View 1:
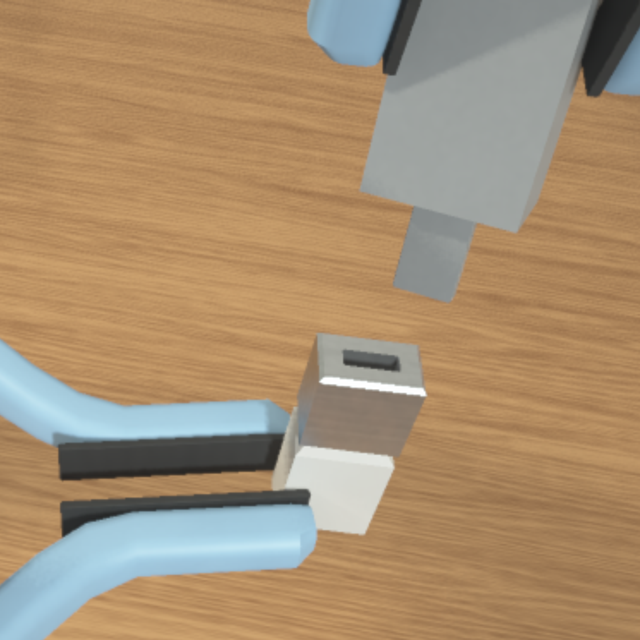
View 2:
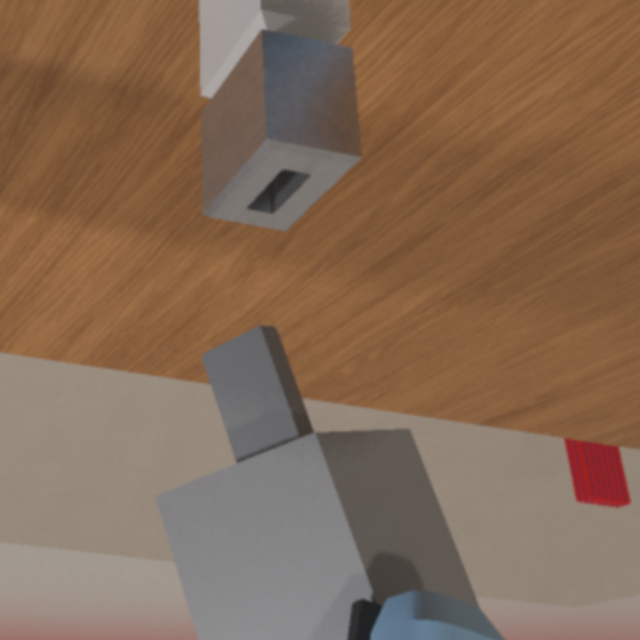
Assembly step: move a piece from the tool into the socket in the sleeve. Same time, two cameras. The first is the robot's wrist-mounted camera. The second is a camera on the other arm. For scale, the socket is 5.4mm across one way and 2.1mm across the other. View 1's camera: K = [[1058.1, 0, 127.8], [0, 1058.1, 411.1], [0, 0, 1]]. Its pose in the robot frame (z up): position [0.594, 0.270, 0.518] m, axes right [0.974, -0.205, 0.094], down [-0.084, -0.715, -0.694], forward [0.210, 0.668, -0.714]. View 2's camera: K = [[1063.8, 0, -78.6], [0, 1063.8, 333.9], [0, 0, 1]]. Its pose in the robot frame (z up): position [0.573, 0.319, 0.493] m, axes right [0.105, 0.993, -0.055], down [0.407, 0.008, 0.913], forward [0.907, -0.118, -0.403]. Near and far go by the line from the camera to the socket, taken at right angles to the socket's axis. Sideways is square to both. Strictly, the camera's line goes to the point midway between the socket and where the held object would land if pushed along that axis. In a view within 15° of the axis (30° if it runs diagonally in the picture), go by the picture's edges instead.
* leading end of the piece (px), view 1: (423, 292)
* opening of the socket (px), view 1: (371, 360)
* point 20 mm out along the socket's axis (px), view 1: (438, 183)
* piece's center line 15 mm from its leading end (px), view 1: (474, 112)
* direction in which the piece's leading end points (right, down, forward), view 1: [-0.13, 0.86, 0.49]
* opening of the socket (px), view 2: (278, 192)
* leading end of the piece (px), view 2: (237, 340)
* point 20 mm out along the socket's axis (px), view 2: (291, 473)
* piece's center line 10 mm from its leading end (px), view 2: (289, 489)
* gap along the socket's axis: 11 mm
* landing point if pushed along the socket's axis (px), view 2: (233, 194)
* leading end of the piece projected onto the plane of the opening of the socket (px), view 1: (386, 382)
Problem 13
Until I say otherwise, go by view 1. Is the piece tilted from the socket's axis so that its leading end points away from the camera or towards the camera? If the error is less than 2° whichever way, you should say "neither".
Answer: towards
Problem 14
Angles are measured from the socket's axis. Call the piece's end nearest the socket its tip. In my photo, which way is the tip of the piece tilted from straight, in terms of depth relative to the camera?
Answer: Toward the camera
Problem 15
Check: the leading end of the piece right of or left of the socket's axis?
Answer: right
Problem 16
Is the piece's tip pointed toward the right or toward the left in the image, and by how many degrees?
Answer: Toward the right, 5.2°
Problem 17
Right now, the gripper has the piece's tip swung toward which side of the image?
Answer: Right
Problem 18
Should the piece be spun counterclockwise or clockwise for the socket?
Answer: Counterclockwise
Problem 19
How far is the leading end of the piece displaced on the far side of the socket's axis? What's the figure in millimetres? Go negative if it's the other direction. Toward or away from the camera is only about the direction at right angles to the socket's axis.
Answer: -2
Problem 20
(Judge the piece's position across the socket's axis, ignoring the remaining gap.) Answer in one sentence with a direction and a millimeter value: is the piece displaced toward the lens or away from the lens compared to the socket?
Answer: It is displaced 2 mm toward the lens.
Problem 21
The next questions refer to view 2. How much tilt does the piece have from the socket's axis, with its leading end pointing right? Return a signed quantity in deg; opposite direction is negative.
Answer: -16.0
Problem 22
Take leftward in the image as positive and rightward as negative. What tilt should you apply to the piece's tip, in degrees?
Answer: -16.0°
